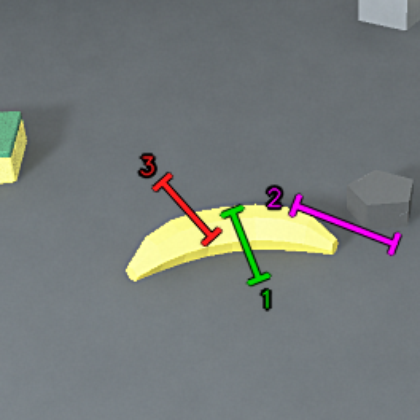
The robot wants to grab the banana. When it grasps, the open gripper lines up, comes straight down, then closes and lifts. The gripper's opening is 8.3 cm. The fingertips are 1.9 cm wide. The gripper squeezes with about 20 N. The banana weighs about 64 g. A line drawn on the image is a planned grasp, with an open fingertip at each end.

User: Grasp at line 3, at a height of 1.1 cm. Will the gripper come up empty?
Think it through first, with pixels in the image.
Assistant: Open fingertips: (162, 182) and (211, 236)
Way in: a finger hits the banana at (226, 217).
Answer: Yes.
